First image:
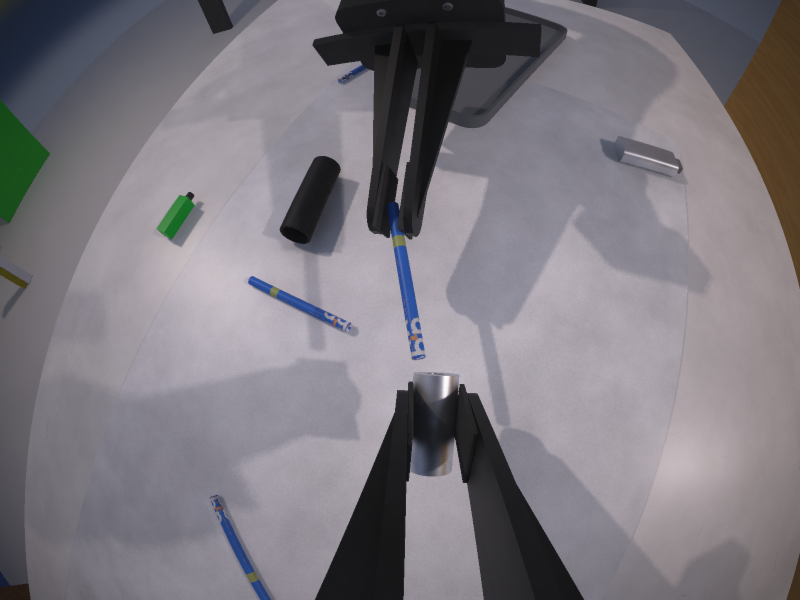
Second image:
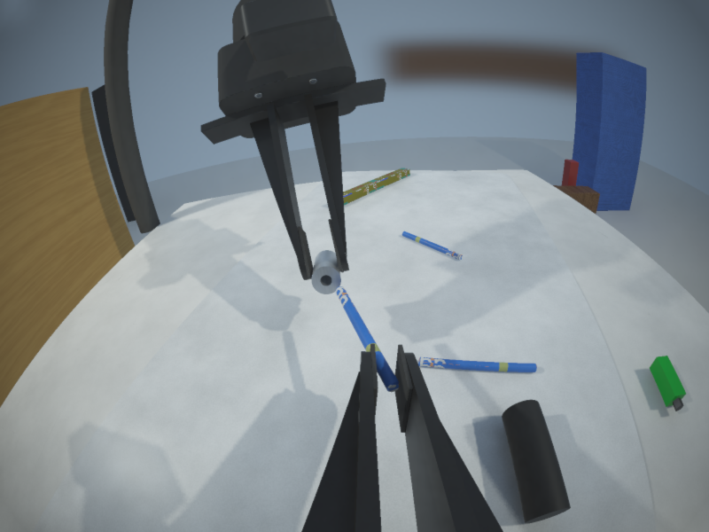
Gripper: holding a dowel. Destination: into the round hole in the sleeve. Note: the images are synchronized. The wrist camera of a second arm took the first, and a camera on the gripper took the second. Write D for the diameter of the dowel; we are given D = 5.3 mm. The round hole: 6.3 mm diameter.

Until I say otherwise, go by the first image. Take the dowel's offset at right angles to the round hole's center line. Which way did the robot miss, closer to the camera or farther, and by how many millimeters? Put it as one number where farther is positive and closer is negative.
+5 mm

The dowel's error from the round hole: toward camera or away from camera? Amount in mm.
Away from camera, 5 mm.

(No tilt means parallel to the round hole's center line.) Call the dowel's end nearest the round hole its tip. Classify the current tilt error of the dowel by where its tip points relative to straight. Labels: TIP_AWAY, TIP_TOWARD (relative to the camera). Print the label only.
TIP_TOWARD

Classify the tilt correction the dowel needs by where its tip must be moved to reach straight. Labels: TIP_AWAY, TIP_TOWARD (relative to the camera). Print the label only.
TIP_AWAY

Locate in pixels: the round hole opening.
(436, 373)

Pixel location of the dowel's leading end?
(418, 358)

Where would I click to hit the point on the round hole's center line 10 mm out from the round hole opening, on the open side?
(438, 345)

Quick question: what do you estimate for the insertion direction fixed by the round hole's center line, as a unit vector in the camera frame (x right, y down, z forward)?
[-0.06, 0.99, -0.13]

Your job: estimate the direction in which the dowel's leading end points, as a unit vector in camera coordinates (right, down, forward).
[0.15, 0.92, -0.36]

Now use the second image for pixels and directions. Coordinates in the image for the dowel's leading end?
(339, 290)

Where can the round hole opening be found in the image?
(326, 280)

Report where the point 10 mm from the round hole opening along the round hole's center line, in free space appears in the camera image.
(325, 287)

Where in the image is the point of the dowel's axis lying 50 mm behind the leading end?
(375, 354)

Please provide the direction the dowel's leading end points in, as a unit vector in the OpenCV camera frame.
[-0.32, -0.46, 0.83]

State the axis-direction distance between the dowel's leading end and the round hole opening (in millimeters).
5 mm

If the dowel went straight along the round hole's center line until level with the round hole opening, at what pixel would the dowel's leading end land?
(339, 286)

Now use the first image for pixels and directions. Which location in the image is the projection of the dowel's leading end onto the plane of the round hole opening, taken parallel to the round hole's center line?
(418, 371)
